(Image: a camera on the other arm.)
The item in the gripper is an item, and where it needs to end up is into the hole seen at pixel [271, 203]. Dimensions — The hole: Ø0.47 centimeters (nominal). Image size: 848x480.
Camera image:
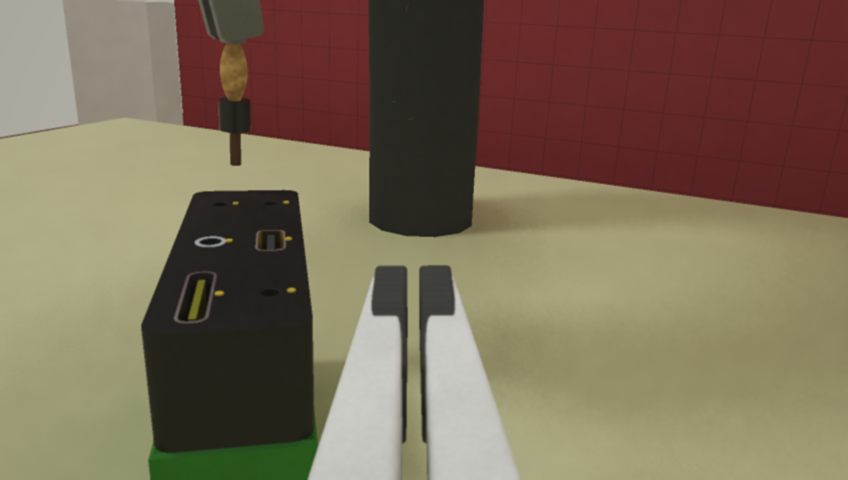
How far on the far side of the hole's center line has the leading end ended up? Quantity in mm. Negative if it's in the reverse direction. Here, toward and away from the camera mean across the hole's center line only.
+17
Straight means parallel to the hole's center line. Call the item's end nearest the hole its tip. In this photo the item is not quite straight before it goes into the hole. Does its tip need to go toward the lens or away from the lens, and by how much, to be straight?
Toward the lens, 3.3°
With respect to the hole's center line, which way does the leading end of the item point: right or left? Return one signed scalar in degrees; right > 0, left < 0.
-1.8
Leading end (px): [235, 164]
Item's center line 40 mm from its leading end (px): [233, 54]
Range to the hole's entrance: 24.9 cm
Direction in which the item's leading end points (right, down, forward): [-0.09, 0.92, 0.38]
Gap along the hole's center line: 10 mm
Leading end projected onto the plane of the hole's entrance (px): [237, 191]
